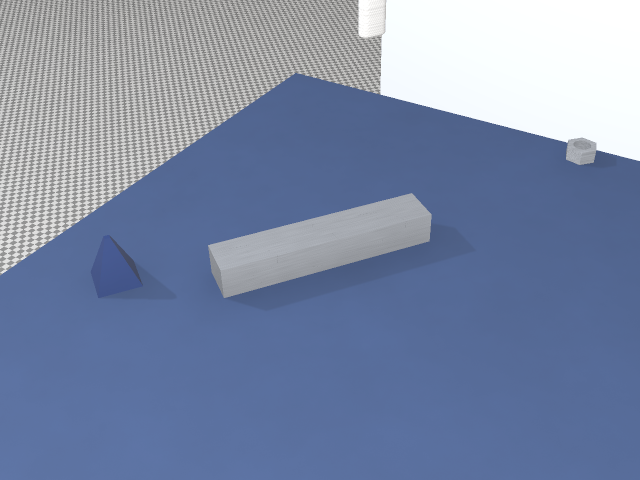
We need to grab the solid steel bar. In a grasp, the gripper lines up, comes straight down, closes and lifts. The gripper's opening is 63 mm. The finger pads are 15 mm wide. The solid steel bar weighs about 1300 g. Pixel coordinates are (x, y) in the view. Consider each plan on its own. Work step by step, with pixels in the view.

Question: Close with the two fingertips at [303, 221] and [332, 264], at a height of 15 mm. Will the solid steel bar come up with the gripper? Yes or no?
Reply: Way in: clear.
The fingers overlap it by 12 mm from their tips.
Width at the pads: 33 mm
Once gripped, the pads press on it head-on.
Weight: about 1300 g
Center of mass: [322, 243], 4 mm horizontally from the middle of where it's gripped
The pads can hold that.
Answer: Yes

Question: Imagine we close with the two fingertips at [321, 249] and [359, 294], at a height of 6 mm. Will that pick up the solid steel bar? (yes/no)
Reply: Way in: a finger hits the solid steel bar at [325, 224].
Answer: no

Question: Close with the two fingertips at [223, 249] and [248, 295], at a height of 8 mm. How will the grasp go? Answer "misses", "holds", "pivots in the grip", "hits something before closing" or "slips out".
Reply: Way in: clear.
The fingers overlap it by 19 mm from their tips.
Width at the pads: 34 mm
Once gripped, the pads press on it head-on.
Weight: about 1300 g
Center of mass: [322, 243], 74 mm horizontally from the middle of where it's gripped
That's more twist than the pads can resist.
Answer: pivots in the grip
